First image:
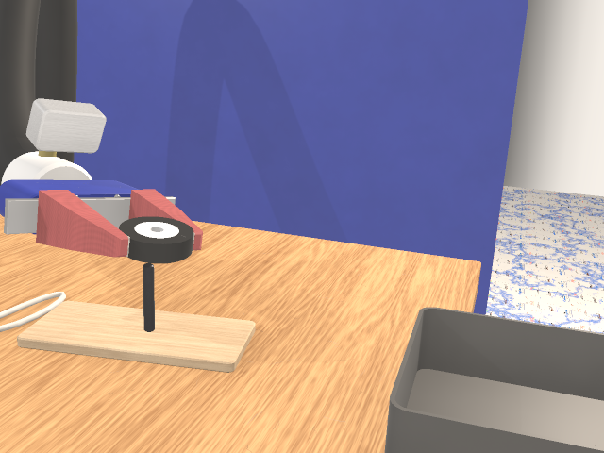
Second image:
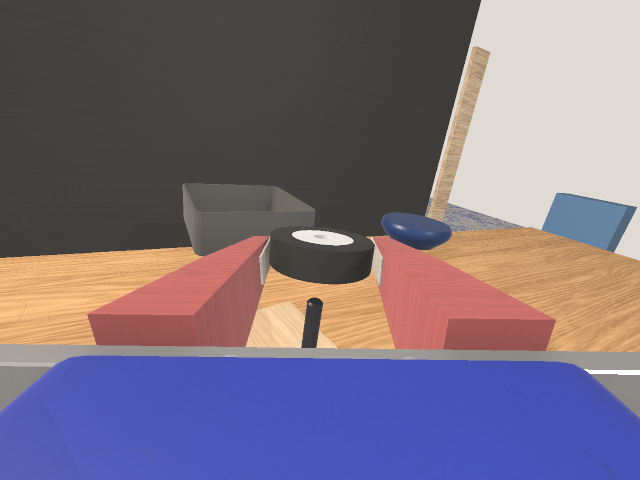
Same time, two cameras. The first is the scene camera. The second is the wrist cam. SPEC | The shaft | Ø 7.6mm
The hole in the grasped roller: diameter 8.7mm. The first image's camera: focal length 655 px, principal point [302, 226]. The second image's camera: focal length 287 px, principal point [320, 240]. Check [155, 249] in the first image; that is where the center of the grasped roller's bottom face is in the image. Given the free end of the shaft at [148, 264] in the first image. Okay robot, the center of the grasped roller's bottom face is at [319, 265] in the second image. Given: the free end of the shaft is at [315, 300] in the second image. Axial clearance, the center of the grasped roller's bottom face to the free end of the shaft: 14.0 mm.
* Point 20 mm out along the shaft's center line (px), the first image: [147, 236]
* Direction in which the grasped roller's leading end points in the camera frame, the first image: [-0.15, 0.93, 0.34]
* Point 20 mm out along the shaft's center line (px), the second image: [320, 262]
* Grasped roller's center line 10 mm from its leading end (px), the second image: [321, 245]
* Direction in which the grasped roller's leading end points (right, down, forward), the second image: [-0.11, 0.97, 0.23]
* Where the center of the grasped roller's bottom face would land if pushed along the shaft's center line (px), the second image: [316, 290]
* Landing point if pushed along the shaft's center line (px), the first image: [155, 268]
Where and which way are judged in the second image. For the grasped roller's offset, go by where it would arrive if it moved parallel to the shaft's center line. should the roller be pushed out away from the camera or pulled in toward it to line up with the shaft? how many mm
pulled in toward the camera, 9.8 mm
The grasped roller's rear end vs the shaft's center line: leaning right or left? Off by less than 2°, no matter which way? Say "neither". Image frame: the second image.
neither
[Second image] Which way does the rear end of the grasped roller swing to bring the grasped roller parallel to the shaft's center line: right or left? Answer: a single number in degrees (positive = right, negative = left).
1.4
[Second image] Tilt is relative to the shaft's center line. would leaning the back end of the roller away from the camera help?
no
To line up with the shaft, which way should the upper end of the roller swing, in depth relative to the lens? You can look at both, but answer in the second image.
Toward the lens
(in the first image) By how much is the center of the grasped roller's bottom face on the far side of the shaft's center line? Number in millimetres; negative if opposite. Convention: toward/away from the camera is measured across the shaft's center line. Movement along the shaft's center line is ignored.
-8.5
